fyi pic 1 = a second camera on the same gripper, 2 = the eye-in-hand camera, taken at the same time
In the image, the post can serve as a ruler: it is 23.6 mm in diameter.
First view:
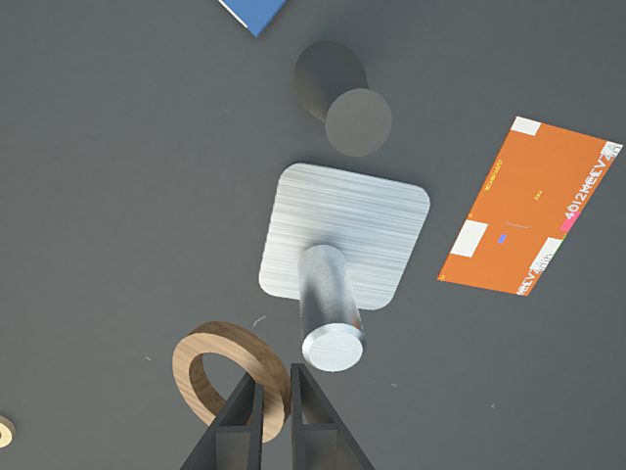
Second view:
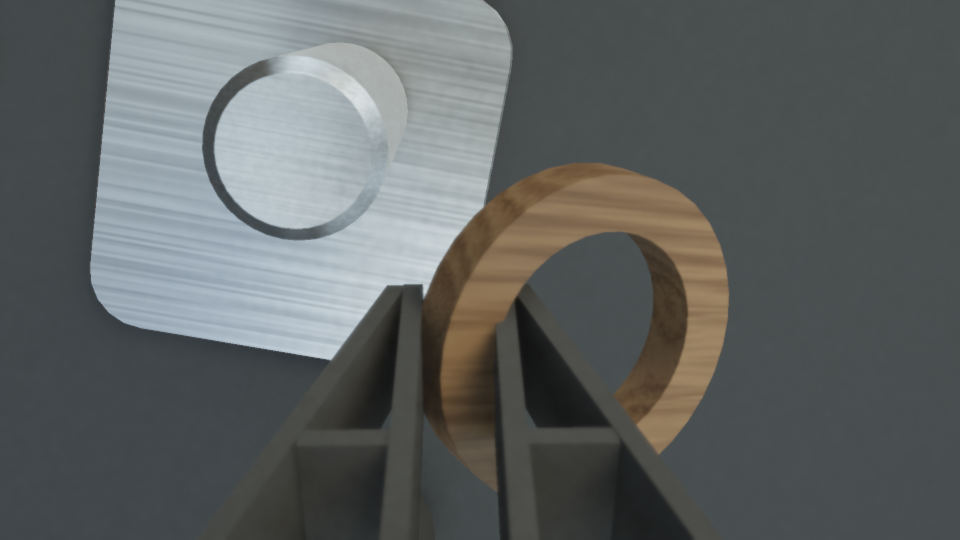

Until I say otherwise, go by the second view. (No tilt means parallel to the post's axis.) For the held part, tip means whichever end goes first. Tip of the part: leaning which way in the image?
Left
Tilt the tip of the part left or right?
Right
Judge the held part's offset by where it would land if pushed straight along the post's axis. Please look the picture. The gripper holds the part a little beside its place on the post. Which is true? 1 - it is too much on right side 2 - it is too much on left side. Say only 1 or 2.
1
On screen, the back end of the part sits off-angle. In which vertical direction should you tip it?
Up
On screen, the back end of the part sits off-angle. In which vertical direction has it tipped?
Down
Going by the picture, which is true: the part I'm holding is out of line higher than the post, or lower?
lower
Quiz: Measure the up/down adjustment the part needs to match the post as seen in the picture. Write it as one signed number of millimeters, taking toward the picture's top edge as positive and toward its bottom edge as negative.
+15.7 mm
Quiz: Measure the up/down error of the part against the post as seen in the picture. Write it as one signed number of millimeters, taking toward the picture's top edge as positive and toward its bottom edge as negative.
-15.7 mm
